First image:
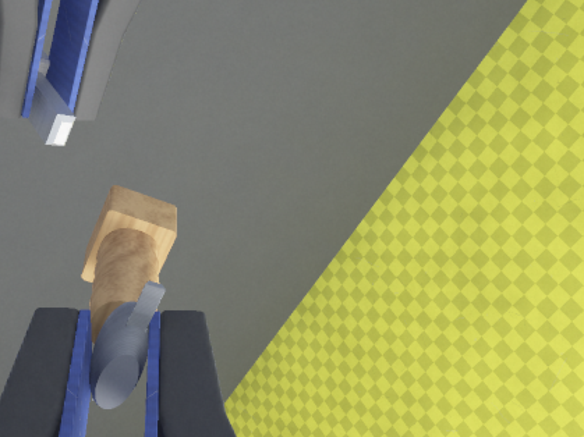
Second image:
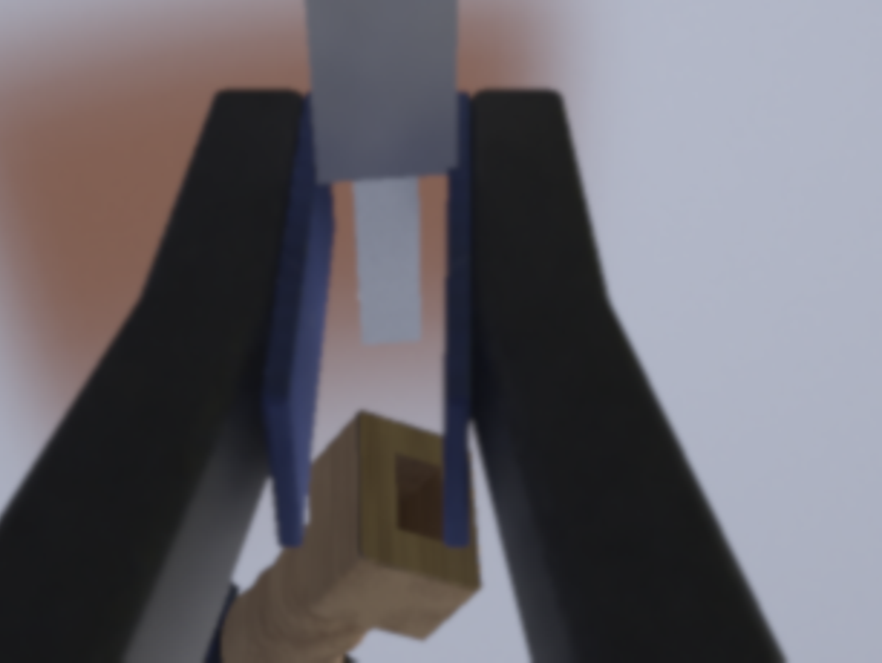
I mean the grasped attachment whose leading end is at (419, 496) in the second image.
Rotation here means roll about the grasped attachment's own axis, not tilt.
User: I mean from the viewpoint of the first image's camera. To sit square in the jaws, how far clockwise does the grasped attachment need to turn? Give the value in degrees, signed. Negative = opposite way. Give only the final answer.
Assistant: -20.3

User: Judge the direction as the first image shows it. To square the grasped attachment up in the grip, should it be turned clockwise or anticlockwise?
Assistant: Anticlockwise
